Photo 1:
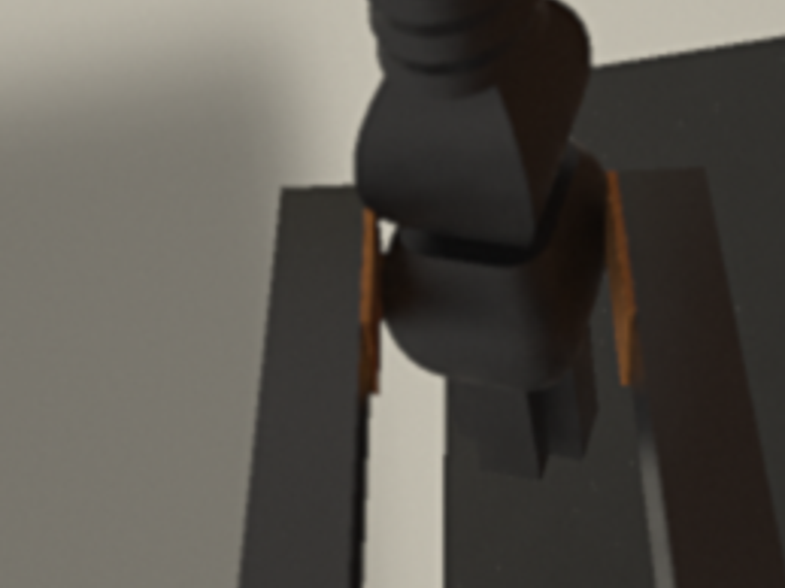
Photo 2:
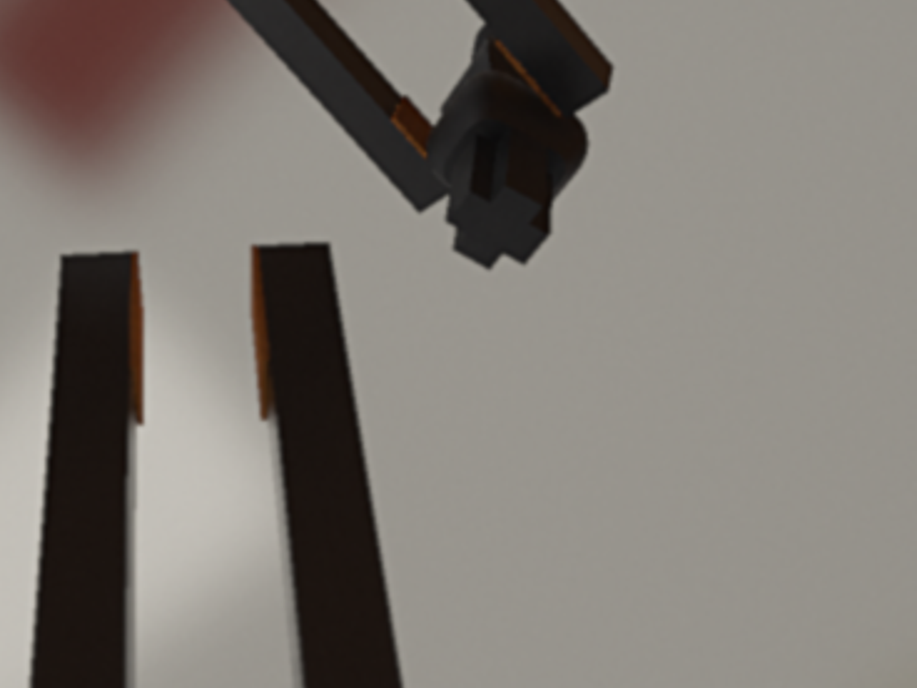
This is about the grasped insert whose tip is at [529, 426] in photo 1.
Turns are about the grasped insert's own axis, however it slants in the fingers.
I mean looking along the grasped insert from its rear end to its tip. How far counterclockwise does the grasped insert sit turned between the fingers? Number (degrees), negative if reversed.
-19
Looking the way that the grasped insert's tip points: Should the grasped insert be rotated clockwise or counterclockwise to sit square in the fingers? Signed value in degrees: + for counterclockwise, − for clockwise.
19
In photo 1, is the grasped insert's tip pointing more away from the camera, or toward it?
away
